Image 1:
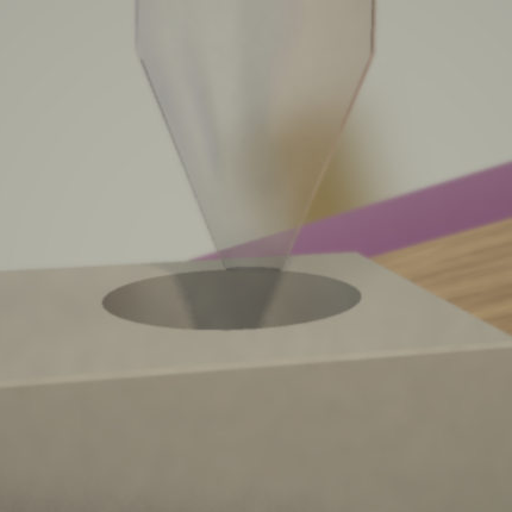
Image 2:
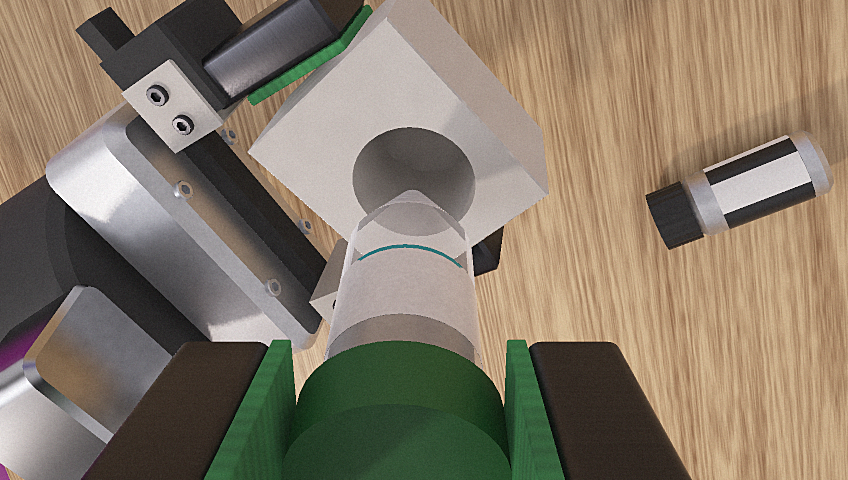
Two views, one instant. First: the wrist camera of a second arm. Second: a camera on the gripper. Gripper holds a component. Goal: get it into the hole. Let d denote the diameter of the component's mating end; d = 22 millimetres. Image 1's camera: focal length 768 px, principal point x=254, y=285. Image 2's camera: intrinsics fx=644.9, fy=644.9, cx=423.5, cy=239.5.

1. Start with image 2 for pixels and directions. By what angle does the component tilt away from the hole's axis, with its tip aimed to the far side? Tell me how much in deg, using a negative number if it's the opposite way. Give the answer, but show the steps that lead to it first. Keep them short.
If it were straight, the component would be seen about 31° from end-on
It's seen about 29° from end-on
Its tail end leans 31 - 29 = 2° to the near side, so its tip points to the far side
Answer: 2
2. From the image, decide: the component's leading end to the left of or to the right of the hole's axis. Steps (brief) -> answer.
Tip at x=412, y=201, hole at x=413, y=184
Gap along the axis ≈ 2.7 mm
Pushed straight in, it lands at x=414, y=195
Its miss has a component of 3.0 px right
Scale that way ≈ 4.92 px/mm
Offset = 3.0 / 4.92 = 0.6 mm
Answer: Right
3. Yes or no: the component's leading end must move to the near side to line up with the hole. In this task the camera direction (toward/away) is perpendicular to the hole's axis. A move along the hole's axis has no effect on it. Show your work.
Image 2: tip at x=412, y=201, hole at x=413, y=184
Image 1: tip at x=253, y=269, hole at x=232, y=294
Let g be the gap along the axis, d the offset away from image 2's camera, and s the offset to the right in image 2
s ≈ 0.6 mm
In image 2 it looks 3.4 mm out along the axis: 0.5 g + 0.87 d = 3.4
In image 1 it looks 2.4 mm out along the axis: 0.97 g - 0.17 d + 0.16 s = 2.4
Solving: g = 2.8 mm, d = 2.3 mm
Answer: Yes
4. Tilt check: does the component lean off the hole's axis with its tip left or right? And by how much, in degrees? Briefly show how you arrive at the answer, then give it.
Tip at x=412, y=201
50 mm back along its center line: x=402, y=381
If it were straight, that would be at x=369, y=387
The difference has a component of 30.7 px right
At about 7.33 px/mm, that's 30.7 / 7.33 = 4.2 mm
Its tail end leans asin(4.2 / 50) = 5° that way, so its tip points left
Answer: 5° left
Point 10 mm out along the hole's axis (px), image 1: x=229, y=192
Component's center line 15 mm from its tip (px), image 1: x=254, y=109
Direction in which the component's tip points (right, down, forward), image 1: [-0.01, 0.99, 0.13]
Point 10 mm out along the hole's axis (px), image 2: x=407, y=210
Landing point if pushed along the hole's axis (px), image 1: x=253, y=297
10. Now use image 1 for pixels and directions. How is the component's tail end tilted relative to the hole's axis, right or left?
Right
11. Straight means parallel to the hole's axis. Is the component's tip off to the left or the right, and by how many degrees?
The left, 2°
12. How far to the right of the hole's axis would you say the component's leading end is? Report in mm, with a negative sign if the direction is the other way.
2.1
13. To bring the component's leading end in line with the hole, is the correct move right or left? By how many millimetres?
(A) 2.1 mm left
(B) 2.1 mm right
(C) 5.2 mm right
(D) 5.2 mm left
A
